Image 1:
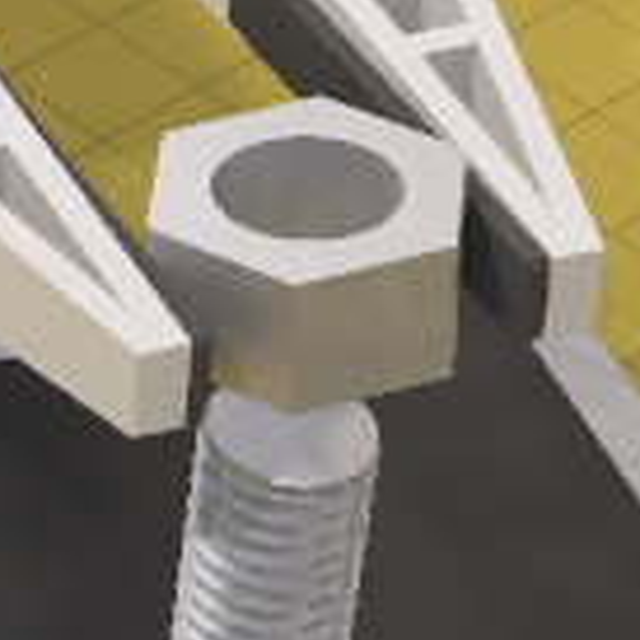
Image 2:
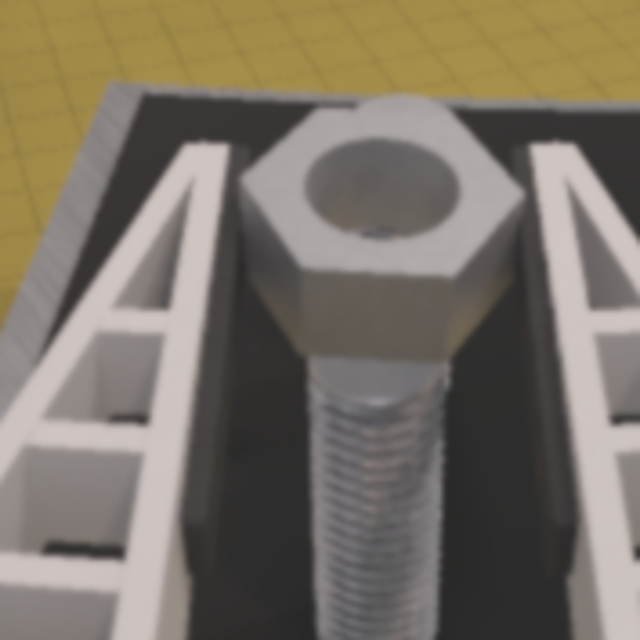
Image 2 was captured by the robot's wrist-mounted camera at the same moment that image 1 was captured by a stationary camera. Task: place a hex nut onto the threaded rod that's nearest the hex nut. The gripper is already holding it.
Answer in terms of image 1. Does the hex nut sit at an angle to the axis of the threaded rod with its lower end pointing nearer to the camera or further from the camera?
Nearer

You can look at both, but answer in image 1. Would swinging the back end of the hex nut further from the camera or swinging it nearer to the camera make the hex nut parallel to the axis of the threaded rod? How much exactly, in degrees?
4° nearer

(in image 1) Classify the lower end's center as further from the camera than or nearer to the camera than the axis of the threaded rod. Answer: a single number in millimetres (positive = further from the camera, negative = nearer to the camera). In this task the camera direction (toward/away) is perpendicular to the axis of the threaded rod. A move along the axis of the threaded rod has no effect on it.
0

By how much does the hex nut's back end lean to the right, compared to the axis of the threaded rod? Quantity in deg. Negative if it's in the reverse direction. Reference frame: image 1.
-6

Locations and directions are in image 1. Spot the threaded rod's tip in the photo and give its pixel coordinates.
(290, 425)

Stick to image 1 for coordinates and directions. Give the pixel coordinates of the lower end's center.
(304, 320)

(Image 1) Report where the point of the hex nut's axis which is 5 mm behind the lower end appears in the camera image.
(306, 243)

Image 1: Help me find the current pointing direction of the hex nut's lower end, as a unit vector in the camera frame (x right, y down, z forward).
[0.07, 0.85, 0.52]

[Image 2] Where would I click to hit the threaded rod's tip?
(376, 357)

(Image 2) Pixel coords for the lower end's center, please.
(376, 278)

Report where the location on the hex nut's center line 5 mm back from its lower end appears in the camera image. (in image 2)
(380, 225)

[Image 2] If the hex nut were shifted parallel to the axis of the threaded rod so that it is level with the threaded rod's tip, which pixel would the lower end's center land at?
(376, 357)

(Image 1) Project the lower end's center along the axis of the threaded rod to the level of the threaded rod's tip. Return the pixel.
(290, 424)
